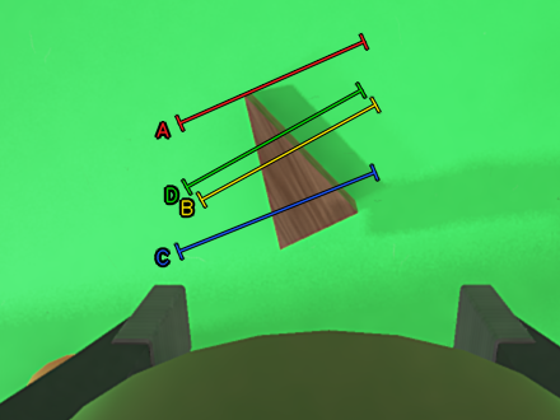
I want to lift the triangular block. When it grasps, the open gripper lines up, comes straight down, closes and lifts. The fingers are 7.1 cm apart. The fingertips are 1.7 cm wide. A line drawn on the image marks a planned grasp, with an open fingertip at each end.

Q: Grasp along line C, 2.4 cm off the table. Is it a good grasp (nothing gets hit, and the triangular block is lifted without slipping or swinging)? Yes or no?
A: No
